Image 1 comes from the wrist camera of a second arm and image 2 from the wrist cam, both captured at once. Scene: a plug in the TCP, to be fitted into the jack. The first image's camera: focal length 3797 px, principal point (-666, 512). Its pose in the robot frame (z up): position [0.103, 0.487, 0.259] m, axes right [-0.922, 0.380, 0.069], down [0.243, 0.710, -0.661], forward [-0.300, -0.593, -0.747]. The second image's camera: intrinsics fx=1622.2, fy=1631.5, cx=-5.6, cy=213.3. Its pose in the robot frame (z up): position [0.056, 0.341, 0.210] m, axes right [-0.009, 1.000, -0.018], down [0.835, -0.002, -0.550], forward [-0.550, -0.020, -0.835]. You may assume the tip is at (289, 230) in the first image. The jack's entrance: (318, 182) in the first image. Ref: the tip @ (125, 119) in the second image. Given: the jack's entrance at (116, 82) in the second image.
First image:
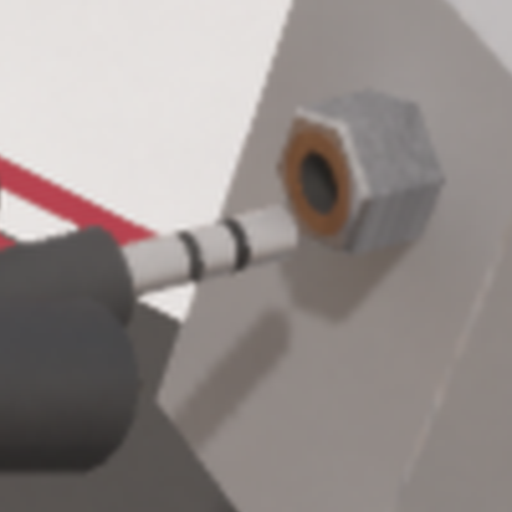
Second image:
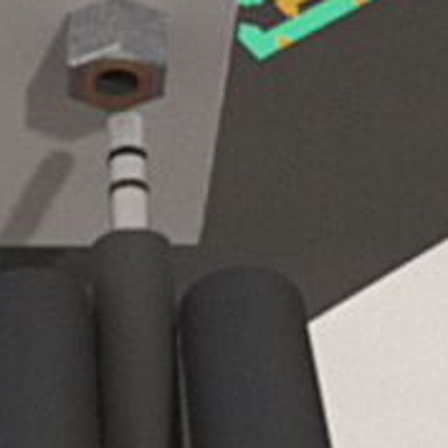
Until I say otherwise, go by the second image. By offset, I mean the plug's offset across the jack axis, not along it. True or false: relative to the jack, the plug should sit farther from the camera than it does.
False
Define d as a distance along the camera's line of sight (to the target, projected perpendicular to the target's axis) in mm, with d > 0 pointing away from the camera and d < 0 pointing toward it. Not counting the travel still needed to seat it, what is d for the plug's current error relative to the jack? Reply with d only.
2.9
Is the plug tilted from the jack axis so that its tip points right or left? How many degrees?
0 deg
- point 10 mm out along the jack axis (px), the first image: (187, 216)
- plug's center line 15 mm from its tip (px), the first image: (90, 282)
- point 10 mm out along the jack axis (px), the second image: (120, 173)
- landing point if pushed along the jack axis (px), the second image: (124, 101)
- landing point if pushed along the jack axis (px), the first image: (314, 223)
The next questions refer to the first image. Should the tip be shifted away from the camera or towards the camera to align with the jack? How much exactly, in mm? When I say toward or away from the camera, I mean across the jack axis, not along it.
towards, 1.7 mm
